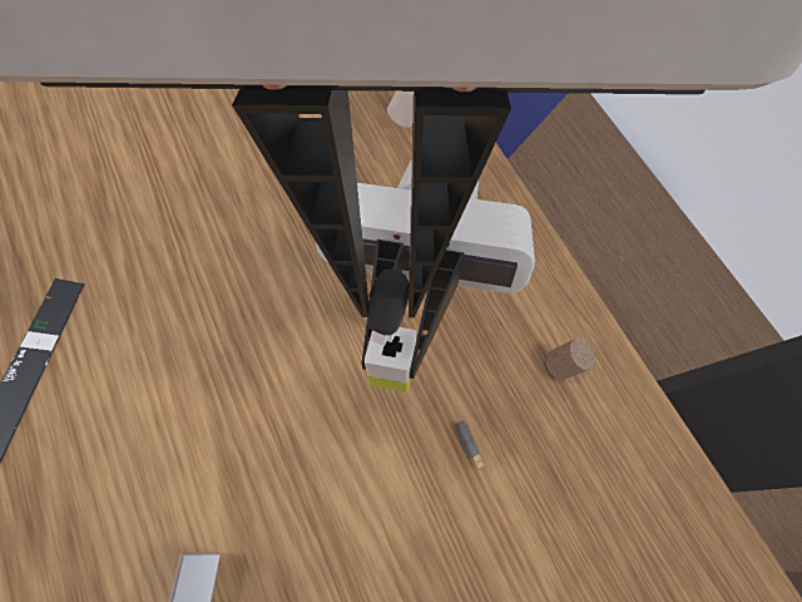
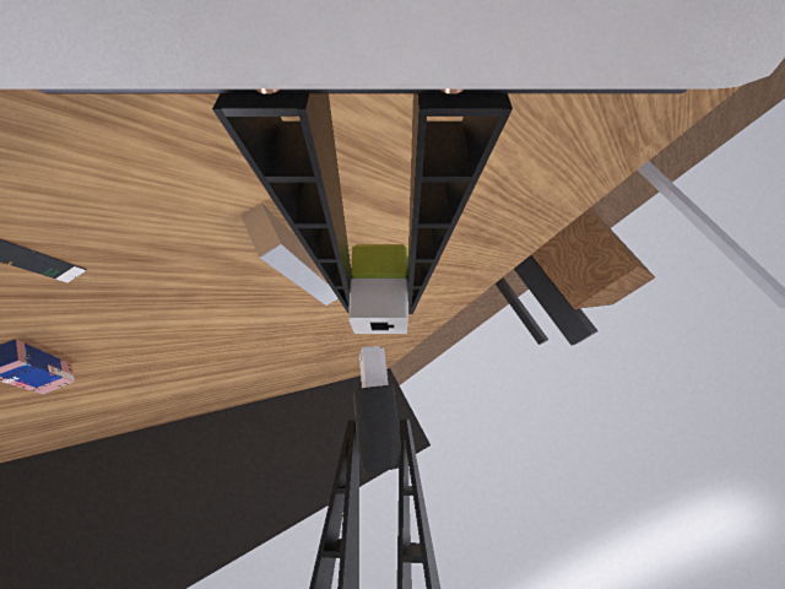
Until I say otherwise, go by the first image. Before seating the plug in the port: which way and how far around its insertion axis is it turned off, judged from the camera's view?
clockwise 12°
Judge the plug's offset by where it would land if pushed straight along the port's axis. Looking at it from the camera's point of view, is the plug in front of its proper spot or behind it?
behind
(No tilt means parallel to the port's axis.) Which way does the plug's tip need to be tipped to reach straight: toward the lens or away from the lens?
Toward the lens, by 2°.
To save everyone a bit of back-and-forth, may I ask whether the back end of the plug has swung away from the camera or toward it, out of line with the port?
Toward
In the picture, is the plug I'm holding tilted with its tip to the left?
Yes
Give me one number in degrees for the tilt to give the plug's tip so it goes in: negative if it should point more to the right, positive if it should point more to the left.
-7°
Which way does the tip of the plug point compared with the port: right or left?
Left
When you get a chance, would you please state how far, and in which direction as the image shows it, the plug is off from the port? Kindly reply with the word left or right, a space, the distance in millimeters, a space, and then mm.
left 3.6 mm
